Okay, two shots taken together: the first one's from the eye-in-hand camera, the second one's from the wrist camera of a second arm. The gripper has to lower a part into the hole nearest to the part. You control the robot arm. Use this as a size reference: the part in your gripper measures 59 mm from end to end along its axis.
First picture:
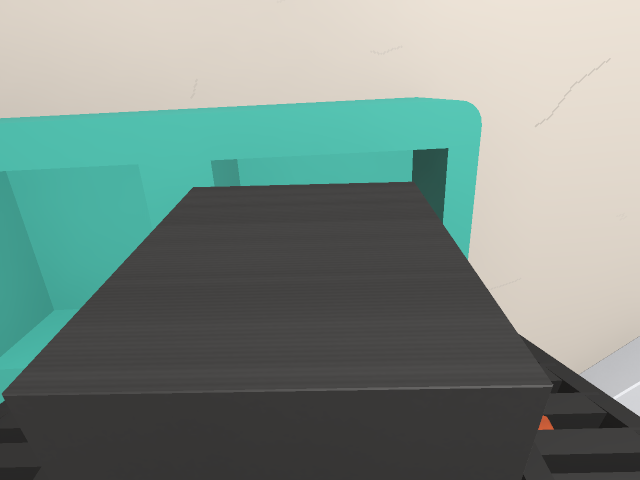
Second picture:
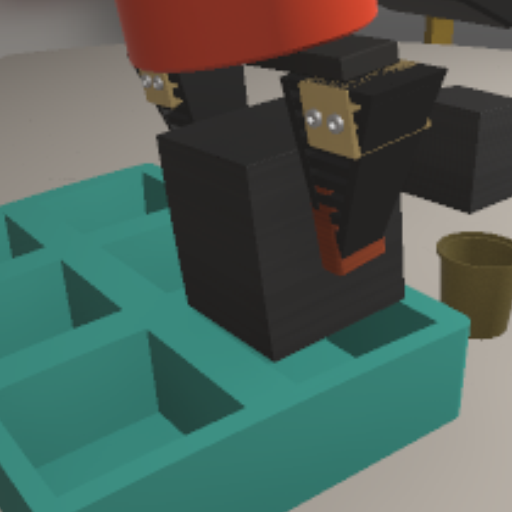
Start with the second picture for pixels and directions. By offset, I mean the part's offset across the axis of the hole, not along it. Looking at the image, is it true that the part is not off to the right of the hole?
Yes
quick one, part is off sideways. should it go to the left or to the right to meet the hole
to the right
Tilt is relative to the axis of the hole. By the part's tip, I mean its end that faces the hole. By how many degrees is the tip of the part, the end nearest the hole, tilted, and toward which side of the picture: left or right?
5° to the right
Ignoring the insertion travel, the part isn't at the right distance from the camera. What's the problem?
It's too far from the camera.
